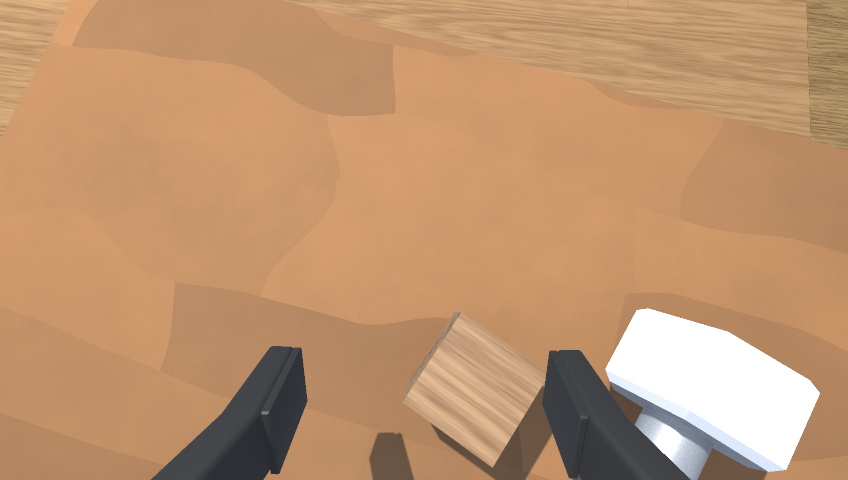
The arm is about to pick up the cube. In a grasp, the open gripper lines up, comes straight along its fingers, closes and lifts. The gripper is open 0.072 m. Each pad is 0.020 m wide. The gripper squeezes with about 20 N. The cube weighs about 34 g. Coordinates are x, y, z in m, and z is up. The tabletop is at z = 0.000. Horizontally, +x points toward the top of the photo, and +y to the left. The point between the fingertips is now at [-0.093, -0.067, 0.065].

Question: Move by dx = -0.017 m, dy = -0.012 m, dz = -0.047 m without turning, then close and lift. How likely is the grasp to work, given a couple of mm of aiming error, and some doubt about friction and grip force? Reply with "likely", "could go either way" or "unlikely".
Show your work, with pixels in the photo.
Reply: Open fingertips: [365, 398] and [542, 400]
Their height above the table: 0.017 m
Way in: clear.
The fingers overlap it by 0.027 m from their tips.
Width at the pads: 0.048 m
Once gripped, the pads press on it about 15° from head-on.
Weight: about 34 g
Center of mass: [470, 378]
The pads can hold that.
Answer: likely
